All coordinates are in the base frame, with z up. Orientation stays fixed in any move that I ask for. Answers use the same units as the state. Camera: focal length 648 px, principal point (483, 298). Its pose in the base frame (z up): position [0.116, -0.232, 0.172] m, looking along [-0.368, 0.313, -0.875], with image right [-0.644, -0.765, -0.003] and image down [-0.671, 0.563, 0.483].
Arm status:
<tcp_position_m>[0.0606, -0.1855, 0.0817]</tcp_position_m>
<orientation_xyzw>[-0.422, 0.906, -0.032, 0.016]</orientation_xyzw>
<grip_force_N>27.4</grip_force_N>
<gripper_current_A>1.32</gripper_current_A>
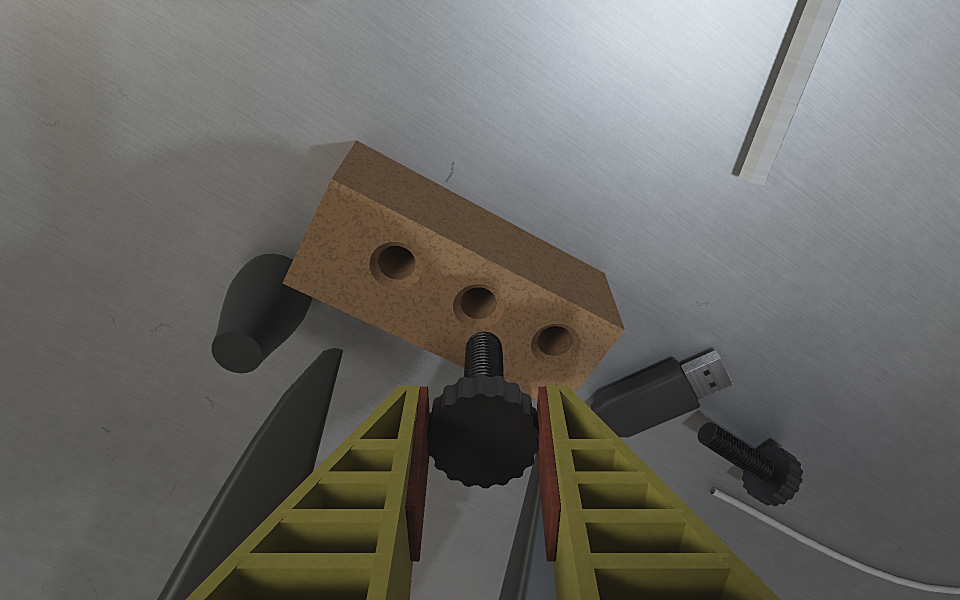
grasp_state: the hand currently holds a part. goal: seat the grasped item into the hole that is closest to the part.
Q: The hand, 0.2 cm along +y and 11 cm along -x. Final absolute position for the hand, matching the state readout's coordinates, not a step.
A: [-0.0494, -0.1835, 0.0817]
